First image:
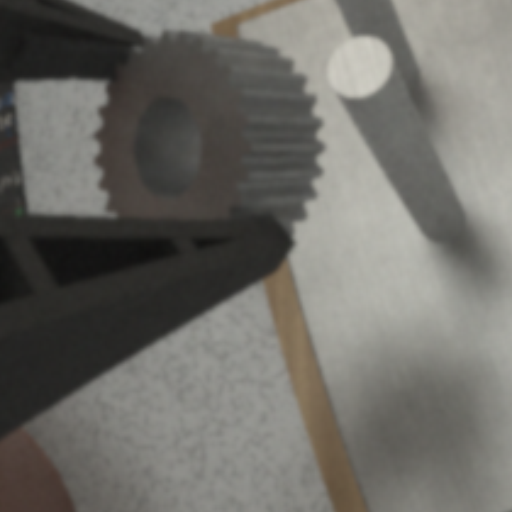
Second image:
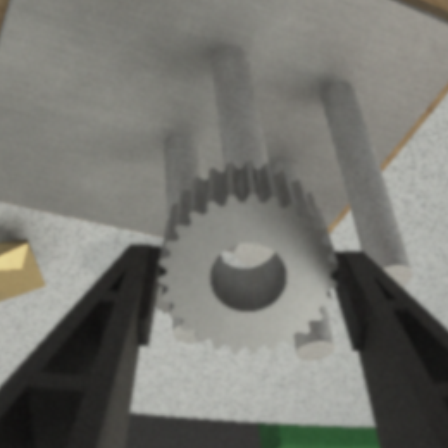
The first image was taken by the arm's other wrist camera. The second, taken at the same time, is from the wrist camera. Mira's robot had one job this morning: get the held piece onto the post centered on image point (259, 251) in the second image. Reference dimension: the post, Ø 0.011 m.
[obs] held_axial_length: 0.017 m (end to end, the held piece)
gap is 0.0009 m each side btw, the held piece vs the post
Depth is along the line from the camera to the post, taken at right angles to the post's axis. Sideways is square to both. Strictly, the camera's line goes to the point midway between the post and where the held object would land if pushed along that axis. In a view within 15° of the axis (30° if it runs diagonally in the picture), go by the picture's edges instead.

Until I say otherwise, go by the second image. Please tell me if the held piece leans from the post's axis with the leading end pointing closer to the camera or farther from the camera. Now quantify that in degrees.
Farther, 28.6°

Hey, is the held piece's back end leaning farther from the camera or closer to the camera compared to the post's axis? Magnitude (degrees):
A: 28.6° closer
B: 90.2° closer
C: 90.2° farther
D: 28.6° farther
A

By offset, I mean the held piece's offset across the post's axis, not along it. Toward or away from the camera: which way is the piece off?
Toward the camera

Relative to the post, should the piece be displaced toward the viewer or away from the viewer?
Away from the viewer

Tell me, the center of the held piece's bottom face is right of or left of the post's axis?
Left

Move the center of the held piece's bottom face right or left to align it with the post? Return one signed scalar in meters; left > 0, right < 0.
-0.0024

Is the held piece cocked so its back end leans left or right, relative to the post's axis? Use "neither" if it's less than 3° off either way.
neither

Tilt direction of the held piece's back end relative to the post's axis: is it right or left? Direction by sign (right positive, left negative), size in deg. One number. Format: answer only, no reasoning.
-1.0
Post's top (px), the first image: [359, 66]
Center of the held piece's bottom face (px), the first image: [244, 147]
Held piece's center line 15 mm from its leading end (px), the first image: [176, 147]
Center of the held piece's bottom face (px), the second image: [245, 237]
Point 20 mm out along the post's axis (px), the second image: [270, 328]
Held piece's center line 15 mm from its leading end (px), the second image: [248, 273]
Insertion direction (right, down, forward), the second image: [-0.07, -0.74, 0.67]
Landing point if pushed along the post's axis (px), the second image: [238, 184]
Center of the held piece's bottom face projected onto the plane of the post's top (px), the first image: [274, 183]

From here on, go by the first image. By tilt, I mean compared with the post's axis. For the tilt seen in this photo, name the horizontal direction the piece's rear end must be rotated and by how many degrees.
Right, 27.4°

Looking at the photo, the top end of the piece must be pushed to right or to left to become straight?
right
